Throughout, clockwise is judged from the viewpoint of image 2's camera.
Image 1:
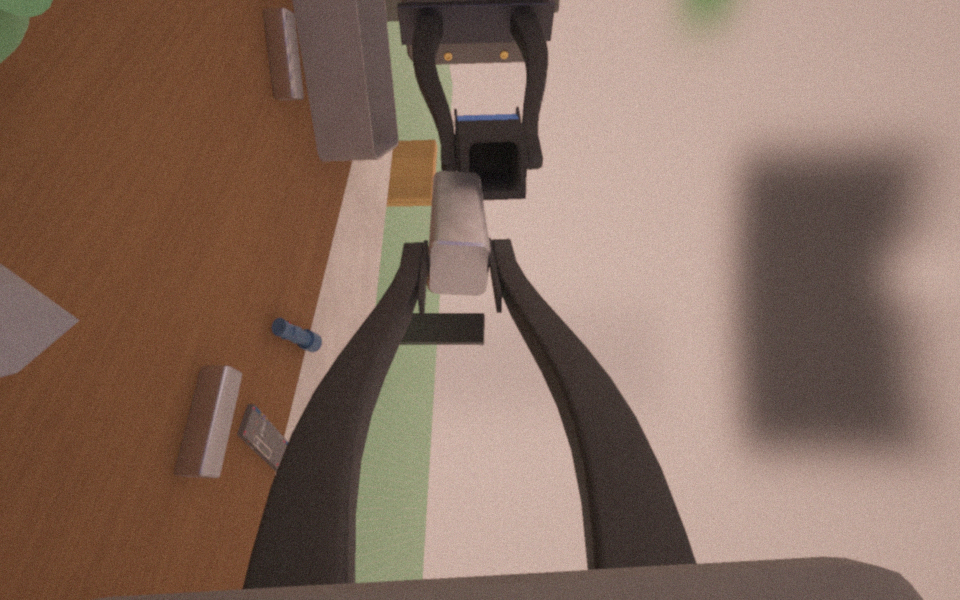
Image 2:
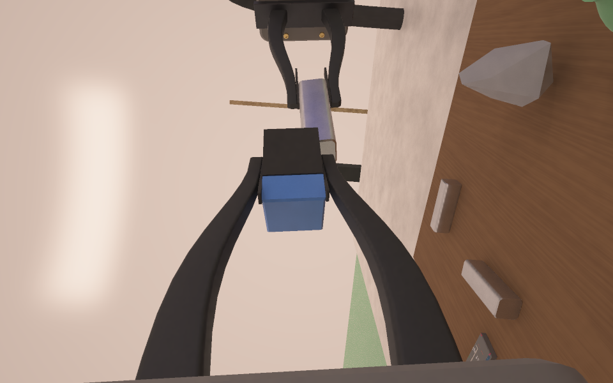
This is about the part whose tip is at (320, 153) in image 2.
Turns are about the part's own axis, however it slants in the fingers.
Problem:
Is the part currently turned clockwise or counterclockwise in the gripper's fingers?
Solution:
Counterclockwise
